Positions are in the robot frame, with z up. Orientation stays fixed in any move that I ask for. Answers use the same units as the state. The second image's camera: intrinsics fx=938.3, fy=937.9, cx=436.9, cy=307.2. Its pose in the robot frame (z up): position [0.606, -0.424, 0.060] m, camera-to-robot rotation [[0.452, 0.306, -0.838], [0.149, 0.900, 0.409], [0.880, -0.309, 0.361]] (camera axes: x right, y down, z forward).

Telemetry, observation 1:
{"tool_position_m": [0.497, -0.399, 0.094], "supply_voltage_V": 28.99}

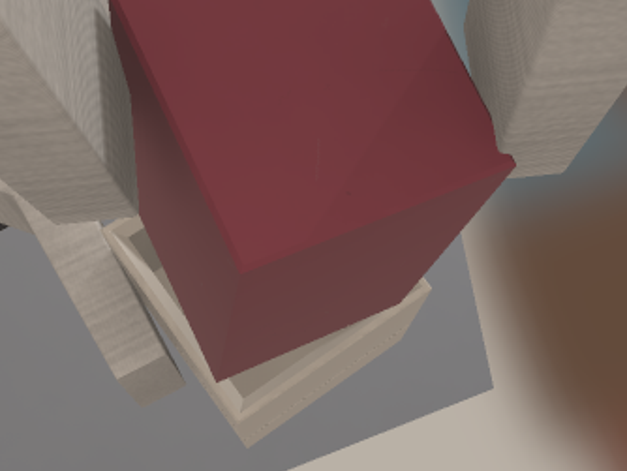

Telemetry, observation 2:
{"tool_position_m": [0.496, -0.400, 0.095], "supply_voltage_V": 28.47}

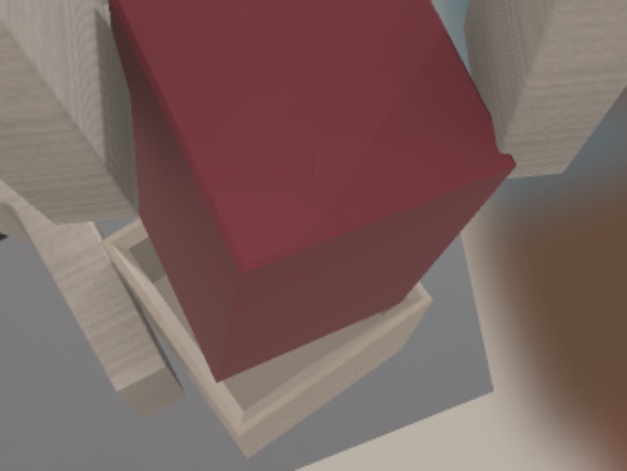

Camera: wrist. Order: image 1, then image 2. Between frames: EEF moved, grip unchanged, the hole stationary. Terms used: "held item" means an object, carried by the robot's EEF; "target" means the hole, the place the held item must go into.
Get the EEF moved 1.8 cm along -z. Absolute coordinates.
[0.496, -0.400, 0.077]
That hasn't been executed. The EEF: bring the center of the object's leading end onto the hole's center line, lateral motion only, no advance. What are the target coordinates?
[0.496, -0.400, 0.095]
